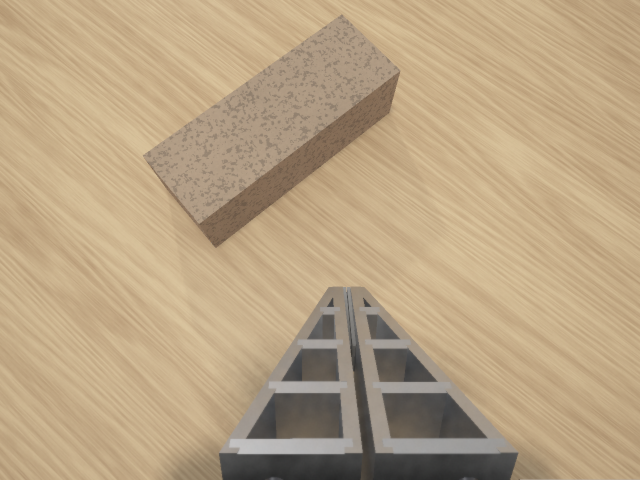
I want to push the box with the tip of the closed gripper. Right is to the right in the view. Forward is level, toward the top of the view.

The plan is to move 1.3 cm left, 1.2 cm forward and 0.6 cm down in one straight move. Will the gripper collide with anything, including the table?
No.

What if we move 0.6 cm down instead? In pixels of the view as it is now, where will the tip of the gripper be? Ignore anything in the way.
(344, 302)

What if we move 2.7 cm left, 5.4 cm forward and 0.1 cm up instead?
(267, 145)

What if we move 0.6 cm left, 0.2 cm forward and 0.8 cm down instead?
(327, 297)

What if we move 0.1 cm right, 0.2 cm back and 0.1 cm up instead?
(350, 305)
